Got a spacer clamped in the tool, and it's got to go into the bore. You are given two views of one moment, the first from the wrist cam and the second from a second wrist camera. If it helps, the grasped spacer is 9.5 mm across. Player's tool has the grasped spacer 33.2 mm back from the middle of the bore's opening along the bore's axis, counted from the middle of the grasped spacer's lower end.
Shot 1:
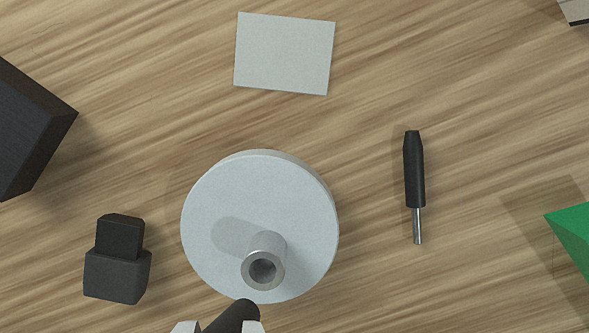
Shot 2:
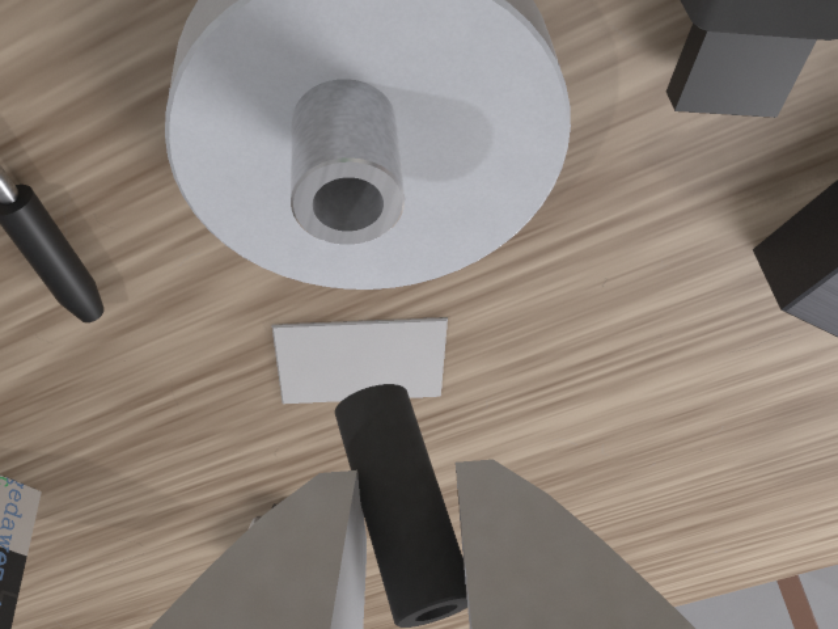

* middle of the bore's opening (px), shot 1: (262, 271)
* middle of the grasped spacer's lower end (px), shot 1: (244, 314)
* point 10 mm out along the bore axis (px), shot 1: (259, 285)
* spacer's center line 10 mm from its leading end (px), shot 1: (231, 329)
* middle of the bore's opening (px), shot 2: (348, 205)
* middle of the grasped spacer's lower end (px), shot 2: (371, 403)
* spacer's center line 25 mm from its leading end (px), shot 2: (432, 599)
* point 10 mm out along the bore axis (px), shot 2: (350, 253)
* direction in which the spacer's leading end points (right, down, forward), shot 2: [-0.29, -0.83, 0.48]
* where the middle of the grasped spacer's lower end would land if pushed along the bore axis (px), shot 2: (360, 222)
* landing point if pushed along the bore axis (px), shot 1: (258, 262)
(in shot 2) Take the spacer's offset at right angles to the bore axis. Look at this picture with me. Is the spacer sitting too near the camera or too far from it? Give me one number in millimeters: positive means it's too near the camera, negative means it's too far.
-3.6 mm
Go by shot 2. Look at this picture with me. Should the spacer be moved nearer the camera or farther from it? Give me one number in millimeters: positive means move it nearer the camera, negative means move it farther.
+3.6 mm
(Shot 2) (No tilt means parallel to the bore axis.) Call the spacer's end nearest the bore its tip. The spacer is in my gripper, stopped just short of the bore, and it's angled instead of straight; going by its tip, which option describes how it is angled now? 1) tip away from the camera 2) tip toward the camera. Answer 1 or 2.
2
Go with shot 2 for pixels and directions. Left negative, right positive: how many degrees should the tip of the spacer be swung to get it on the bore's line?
13°
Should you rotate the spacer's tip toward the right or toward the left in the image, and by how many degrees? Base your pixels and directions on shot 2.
Toward the right, 13°
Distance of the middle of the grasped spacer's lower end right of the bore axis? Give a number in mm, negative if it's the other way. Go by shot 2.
1.6
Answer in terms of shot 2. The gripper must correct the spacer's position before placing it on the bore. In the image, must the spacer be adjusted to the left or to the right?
To the left
